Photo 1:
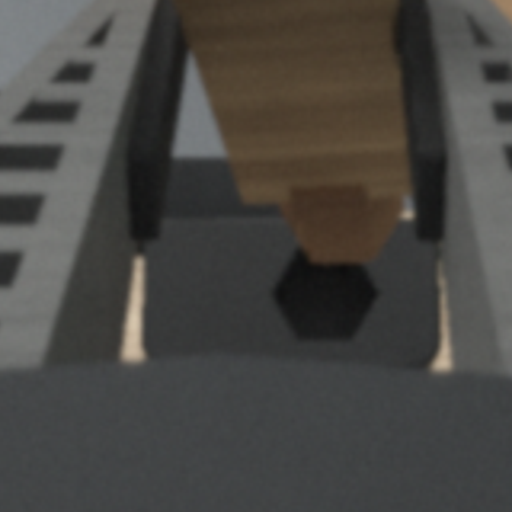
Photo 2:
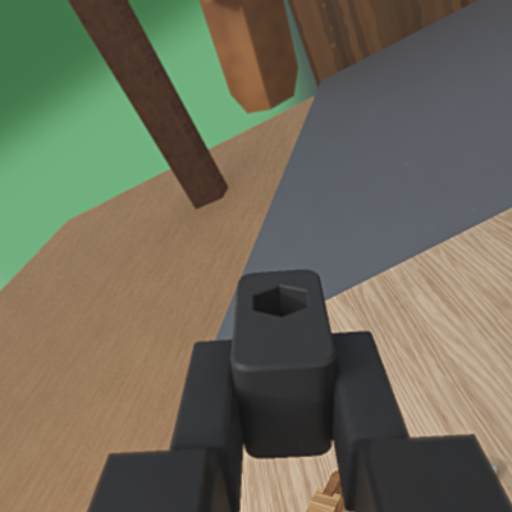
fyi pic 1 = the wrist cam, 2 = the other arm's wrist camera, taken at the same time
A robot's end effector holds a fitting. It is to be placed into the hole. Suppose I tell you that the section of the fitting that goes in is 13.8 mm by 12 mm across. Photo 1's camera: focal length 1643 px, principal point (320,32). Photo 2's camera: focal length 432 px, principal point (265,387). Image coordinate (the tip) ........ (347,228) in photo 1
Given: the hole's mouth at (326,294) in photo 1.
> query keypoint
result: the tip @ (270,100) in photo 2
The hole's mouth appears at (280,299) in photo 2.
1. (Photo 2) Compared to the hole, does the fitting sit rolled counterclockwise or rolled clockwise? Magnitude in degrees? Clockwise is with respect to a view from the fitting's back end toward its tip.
0 degrees

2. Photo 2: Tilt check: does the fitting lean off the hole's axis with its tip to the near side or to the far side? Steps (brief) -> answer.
If it were straight, the fitting would be seen about 82° from end-on
It's seen about 75° from end-on
Its back end leans 82 - 75 = 7° to the near side, so its tip points to the far side
Answer: far side

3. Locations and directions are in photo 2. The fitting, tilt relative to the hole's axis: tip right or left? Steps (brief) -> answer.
Tip at (270,100)
10 mm back along its center line: (251,32)
If it were straight, that would be at (265,27)
The difference has a component of 14.7 px left
At about 6.17 px/mm, that's 14.7 / 6.17 = 2.4 mm
Its back end leans asin(2.4 / 10) = 14° that way, so its tip points right
Answer: right

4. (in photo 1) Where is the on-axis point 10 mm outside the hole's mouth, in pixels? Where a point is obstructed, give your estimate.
(327,278)

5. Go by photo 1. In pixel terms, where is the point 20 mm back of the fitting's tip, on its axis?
(326,139)

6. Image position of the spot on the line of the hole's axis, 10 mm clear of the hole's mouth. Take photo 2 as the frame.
(278,259)

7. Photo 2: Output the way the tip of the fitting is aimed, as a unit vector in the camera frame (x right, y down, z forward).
[0.31, 0.62, 0.72]

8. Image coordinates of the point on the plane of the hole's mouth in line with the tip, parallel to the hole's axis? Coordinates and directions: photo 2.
(281,295)

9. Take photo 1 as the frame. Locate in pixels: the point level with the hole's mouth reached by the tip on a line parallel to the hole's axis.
(340,295)
